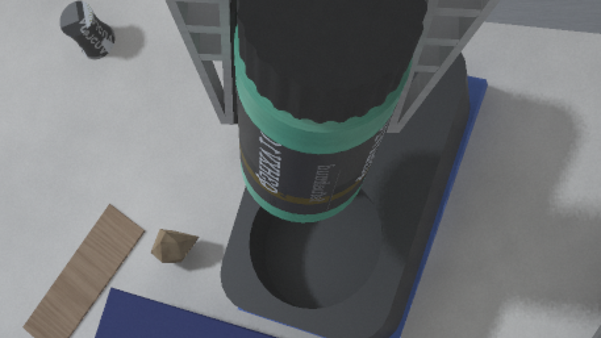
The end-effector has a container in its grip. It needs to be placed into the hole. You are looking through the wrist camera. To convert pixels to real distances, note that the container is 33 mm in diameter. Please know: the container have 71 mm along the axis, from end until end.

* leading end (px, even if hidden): (302, 164)
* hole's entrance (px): (313, 240)
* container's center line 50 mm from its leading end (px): (320, 66)
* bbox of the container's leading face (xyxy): [248, 112, 357, 217]
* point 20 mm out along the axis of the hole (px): (295, 228)
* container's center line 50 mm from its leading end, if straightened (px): (236, 93)
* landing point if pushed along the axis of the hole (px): (326, 189)

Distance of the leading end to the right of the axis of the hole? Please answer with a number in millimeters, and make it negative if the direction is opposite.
4.0

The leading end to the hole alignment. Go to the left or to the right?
left

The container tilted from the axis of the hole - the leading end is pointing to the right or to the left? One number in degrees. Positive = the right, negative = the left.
-18.9

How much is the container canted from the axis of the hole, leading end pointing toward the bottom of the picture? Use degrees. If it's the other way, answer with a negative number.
5.0

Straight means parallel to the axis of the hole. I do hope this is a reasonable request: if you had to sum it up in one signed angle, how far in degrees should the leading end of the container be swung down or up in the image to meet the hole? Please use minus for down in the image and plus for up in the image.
+5.0°

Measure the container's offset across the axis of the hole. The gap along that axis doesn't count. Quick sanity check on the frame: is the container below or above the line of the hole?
Above

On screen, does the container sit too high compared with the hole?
Yes
